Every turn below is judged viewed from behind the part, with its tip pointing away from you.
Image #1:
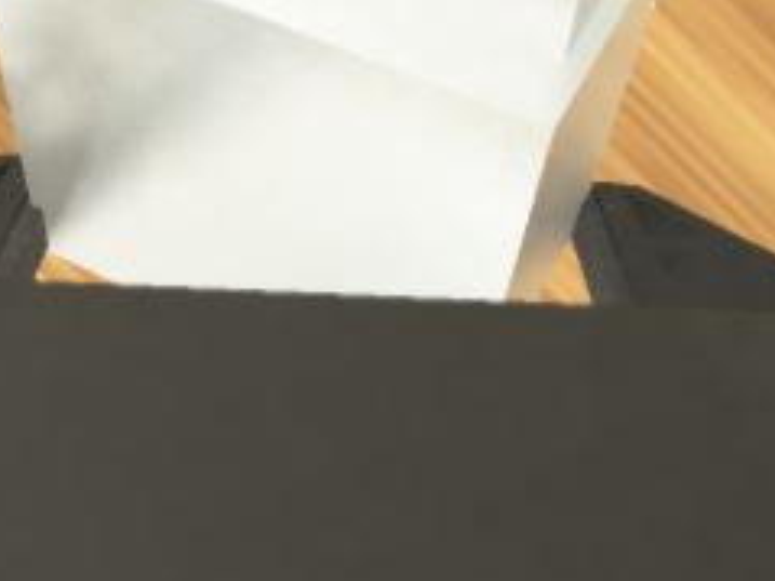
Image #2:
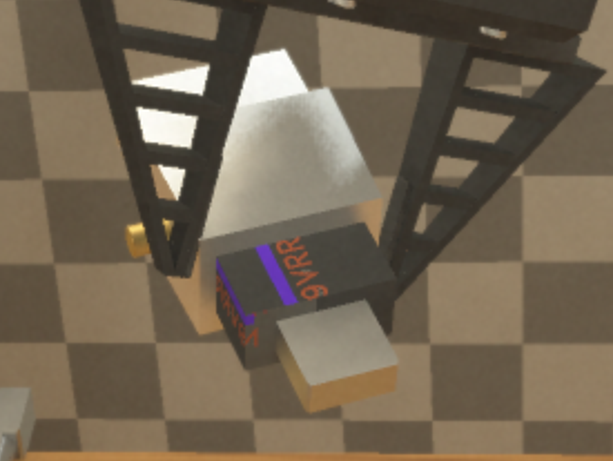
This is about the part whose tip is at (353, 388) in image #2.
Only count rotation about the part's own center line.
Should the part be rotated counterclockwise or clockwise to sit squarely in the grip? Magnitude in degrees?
Counterclockwise, 25°
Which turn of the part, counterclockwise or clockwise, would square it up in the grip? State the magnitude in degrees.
Counterclockwise, 25°
